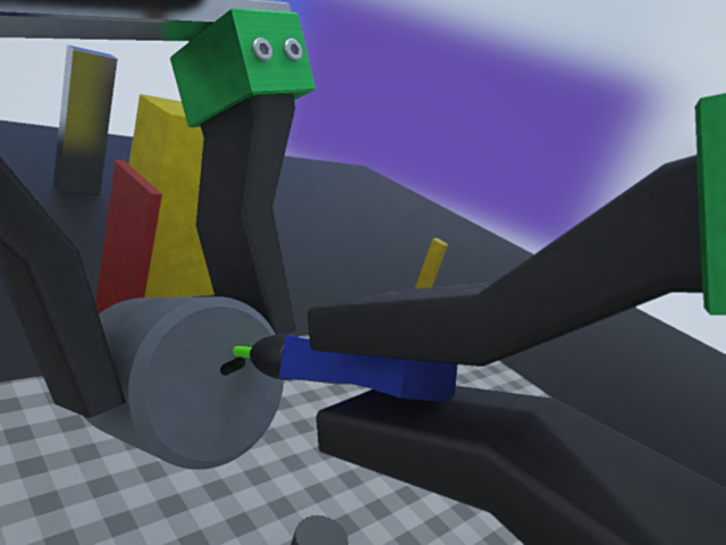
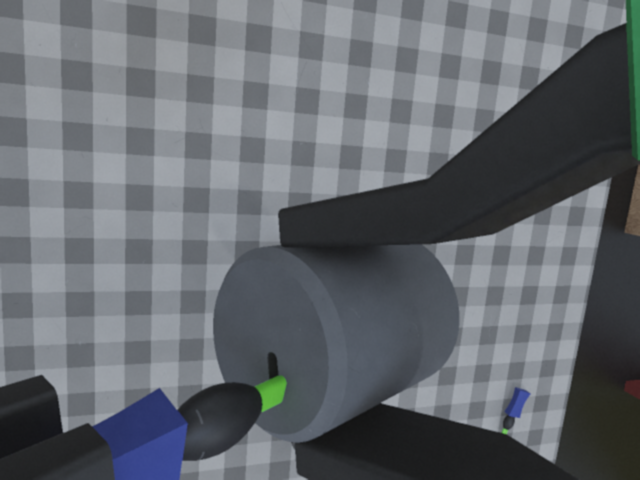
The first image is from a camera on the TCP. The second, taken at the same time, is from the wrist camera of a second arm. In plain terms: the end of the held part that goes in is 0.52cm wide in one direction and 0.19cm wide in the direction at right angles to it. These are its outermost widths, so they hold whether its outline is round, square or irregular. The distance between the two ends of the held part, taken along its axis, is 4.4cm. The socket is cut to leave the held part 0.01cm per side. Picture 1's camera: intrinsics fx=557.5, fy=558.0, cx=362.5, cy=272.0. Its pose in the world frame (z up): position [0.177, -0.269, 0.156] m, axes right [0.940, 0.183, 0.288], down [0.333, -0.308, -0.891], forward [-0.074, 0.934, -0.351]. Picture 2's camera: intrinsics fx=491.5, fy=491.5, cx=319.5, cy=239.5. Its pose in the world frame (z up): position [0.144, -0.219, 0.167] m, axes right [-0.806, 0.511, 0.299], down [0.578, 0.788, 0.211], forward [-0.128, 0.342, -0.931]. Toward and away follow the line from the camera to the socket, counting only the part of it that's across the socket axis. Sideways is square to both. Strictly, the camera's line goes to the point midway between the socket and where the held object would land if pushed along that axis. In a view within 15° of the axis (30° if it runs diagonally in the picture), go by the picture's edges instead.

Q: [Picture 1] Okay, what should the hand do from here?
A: Swing the held part's rear end 5° towards the camera, pivoting on its tip. Roll it 29° counterclockwise, as seen from its rear end. Move the held part 0.29 cm down in the image and 0.15 cm towards the camera. Then slide it straight in.
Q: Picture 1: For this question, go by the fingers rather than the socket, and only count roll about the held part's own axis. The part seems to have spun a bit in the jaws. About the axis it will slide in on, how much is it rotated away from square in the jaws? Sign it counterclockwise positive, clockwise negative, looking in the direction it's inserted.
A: -18°
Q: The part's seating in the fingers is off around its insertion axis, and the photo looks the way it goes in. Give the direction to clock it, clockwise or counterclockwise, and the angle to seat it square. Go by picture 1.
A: counterclockwise, 18°
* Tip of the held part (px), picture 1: [243, 352]
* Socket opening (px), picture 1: [233, 366]
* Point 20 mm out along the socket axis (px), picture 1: [295, 375]
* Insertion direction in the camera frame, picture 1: [-0.69, 0.04, 0.73]
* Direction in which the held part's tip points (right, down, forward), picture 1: [-0.75, 0.02, 0.66]
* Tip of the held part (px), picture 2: [280, 388]
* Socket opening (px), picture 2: [273, 369]
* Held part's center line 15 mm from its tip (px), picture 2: [196, 428]
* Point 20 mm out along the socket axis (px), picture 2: [158, 410]
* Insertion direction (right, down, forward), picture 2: [0.68, -0.07, 0.73]
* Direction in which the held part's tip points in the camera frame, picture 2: [0.71, -0.15, 0.69]
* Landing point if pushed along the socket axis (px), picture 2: [282, 388]
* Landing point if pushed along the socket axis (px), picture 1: [242, 351]
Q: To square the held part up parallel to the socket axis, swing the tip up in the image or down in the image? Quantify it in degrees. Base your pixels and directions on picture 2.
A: 3° down
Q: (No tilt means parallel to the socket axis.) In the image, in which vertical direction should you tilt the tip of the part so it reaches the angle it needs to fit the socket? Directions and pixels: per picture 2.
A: Down
